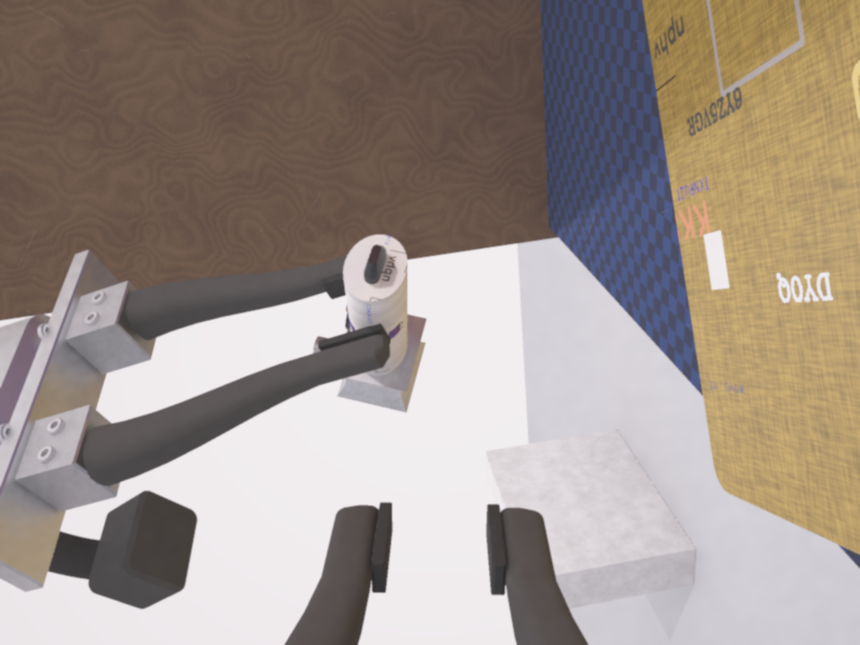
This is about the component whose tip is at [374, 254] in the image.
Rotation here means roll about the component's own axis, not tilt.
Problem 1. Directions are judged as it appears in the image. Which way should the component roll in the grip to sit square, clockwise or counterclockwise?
counterclockwise
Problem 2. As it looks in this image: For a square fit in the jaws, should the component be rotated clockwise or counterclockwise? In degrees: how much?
counterclockwise, 17°
